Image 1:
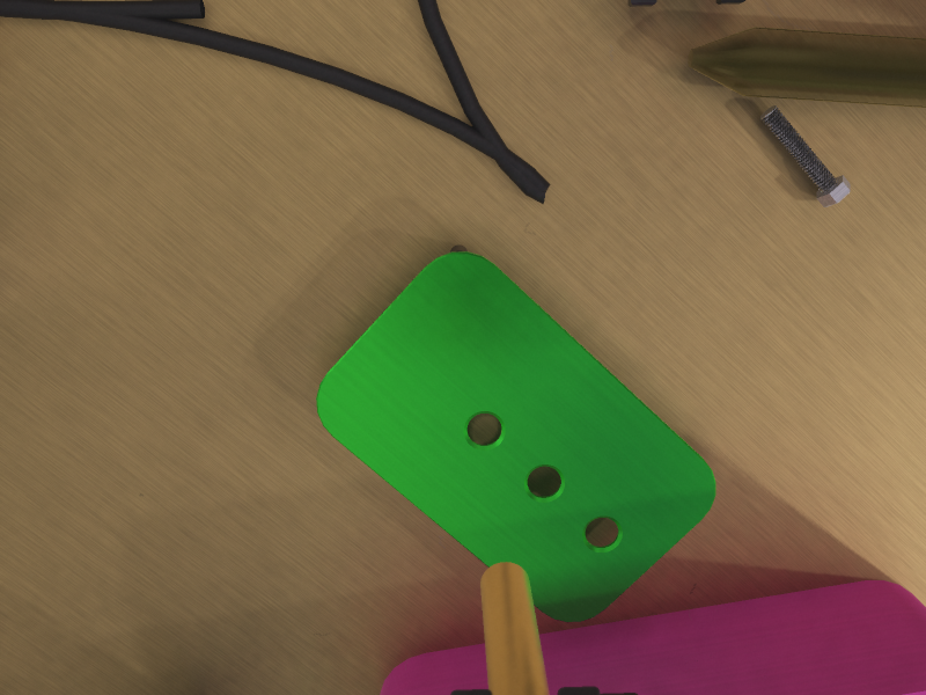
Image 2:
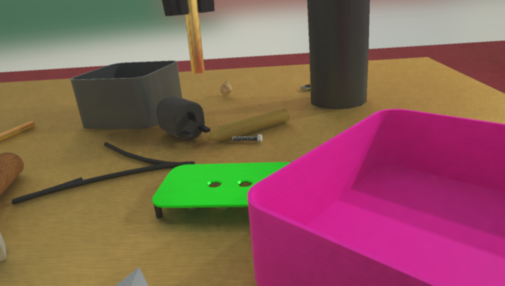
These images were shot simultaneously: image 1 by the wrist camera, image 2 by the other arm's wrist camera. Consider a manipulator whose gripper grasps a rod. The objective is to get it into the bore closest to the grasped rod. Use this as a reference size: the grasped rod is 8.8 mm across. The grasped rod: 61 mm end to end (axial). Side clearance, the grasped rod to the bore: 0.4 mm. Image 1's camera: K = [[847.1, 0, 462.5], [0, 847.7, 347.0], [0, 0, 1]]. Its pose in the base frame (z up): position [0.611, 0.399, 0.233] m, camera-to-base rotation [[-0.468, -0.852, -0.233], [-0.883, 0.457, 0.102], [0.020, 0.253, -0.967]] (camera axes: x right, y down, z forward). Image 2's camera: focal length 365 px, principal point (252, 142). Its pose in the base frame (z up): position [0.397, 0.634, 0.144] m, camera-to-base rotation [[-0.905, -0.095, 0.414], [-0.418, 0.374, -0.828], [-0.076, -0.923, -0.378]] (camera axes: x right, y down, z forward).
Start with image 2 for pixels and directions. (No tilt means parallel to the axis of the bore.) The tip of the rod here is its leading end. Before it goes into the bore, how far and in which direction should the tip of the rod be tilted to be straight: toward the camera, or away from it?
2° toward the camera
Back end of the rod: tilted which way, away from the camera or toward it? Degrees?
Toward the camera, 2°
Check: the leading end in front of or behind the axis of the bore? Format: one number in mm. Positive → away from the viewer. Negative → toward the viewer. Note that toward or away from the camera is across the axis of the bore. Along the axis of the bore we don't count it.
+2
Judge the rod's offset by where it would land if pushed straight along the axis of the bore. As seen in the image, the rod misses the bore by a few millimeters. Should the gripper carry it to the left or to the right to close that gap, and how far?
To the right, 1 mm
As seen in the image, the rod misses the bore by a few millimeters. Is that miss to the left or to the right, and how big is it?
To the left, 1 mm
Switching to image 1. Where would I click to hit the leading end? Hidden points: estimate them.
(504, 583)
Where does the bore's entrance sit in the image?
(484, 430)
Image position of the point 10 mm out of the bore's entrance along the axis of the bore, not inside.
(486, 444)
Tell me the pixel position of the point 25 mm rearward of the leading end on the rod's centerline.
(516, 676)
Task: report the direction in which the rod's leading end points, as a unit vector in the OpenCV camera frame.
[-0.02, -0.29, 0.96]
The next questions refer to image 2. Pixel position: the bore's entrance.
(214, 183)
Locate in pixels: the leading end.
(198, 72)
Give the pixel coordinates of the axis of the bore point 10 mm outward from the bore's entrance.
(213, 171)
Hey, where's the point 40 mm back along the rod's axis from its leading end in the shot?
(191, 9)
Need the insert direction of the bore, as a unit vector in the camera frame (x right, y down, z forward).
[0.08, 0.92, 0.38]
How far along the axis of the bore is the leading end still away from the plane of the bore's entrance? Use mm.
85 mm
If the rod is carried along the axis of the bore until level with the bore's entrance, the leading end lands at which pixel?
(212, 182)
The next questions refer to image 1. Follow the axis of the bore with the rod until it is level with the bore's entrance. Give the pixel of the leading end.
(484, 422)
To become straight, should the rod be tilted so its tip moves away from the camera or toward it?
It should be tilted so its tip moves away from the camera.
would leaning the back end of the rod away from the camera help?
no
